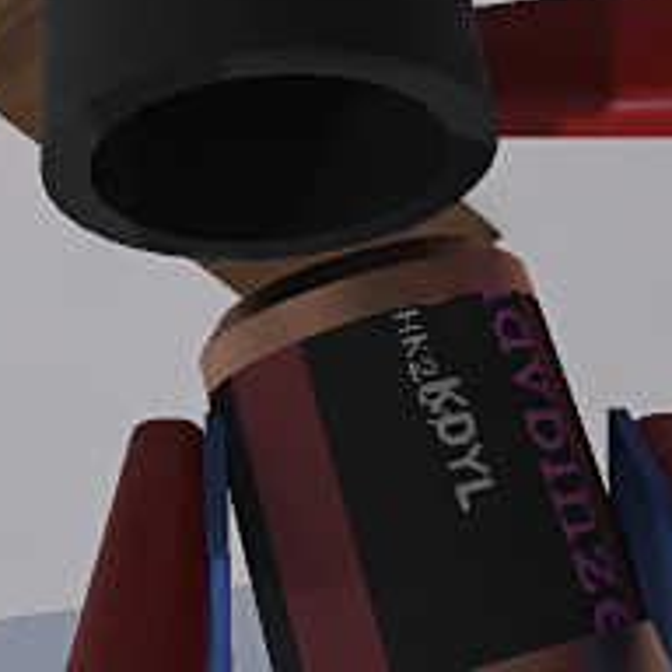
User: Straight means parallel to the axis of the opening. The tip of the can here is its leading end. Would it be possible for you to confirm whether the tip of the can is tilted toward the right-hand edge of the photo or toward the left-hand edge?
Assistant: It is tilted toward the left-hand edge.

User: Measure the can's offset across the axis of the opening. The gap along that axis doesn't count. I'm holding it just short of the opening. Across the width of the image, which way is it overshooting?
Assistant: To the right.

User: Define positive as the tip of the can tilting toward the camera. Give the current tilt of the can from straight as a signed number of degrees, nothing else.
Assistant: 8.5

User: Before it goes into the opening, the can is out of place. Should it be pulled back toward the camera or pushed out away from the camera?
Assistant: Pulled back

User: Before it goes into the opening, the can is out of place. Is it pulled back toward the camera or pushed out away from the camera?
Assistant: Pushed out

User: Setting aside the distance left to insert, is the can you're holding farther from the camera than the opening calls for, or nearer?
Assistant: Farther
